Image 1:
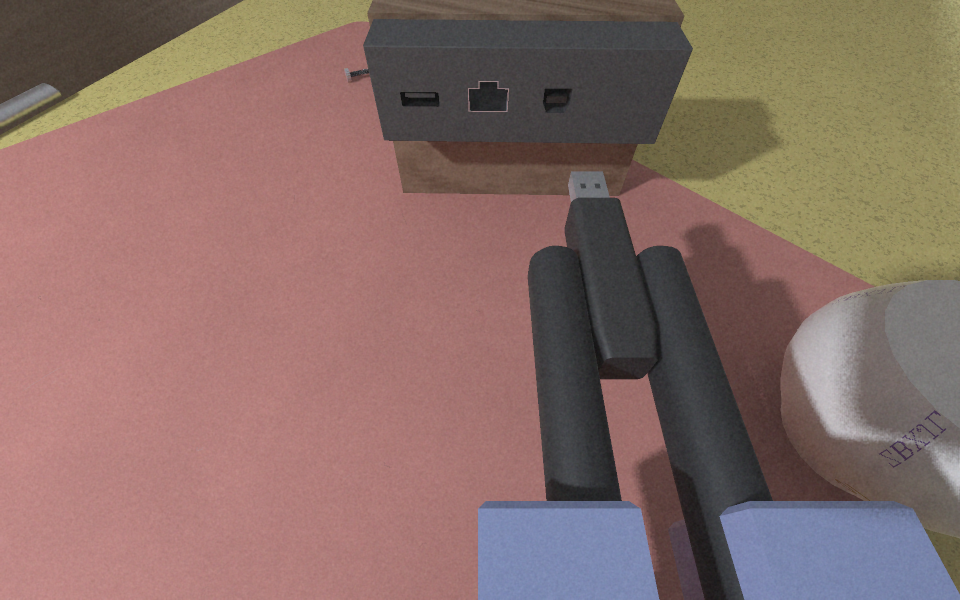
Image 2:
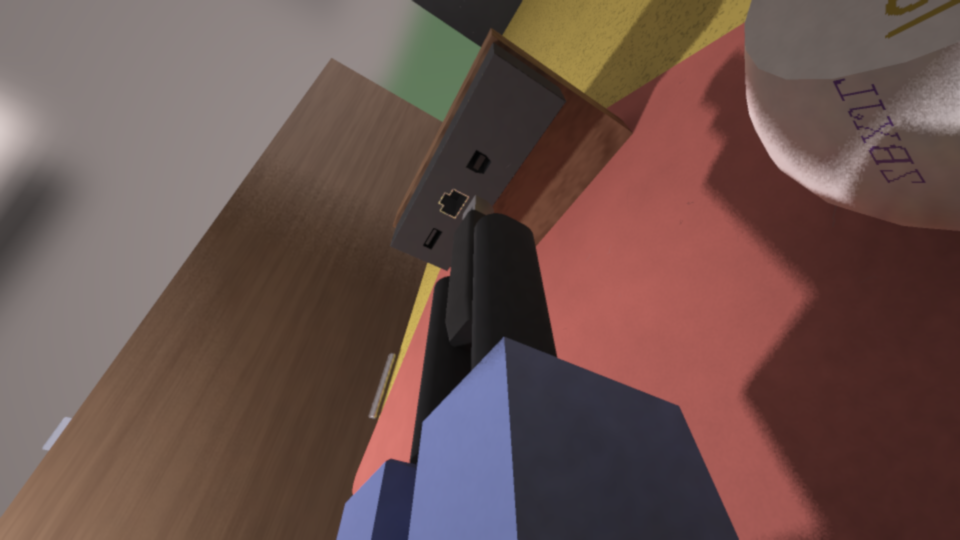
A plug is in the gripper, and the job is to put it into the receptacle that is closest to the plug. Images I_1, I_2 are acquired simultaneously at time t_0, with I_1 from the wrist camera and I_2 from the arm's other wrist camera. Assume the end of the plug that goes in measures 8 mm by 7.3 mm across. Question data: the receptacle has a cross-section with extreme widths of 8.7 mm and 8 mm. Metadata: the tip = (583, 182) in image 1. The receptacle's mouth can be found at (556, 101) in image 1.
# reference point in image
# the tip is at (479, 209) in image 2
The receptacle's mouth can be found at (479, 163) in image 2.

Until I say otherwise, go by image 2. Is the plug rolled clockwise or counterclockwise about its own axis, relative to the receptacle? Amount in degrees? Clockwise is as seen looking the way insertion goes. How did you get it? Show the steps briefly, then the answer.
Across its tip, its midline runs from (469, 204) to (489, 214)
Matched to the receptacle, that would run from (469, 204) to (489, 214)
So it's rolled about 0°
So: 0°

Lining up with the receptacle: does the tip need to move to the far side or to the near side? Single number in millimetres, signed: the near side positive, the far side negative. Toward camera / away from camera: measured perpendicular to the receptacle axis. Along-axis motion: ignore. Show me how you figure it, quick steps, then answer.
Image 2: tip at (479, 209), receptacle at (479, 163)
Image 1: tip at (583, 182), receptacle at (556, 101)
Let g be the gap along the axis, d the offset away from image 2's camera, and s the offset to the right in image 2
s ≈ 0.4 mm
In image 2 it looks 14.0 mm out along the axis: 0.42 g + 0.91 d = 14.0
In image 1 it looks 3.5 mm across the axis (right is positive): -0.98 d + 0.2 s = 3.5
Solving: g = 40.9 mm, d = -3.5 mm
So: -3.5
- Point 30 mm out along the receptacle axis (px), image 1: (566, 159)
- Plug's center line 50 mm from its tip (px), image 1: (622, 356)
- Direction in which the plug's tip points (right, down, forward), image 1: [0.00, -0.82, 0.57]
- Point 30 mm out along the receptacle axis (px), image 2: (478, 201)
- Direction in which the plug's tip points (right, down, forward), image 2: [0.00, -0.64, 0.77]
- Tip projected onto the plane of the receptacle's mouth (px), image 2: (480, 155)
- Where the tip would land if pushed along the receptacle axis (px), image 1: (567, 96)

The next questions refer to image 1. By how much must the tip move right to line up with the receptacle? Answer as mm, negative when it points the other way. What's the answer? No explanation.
-3.5
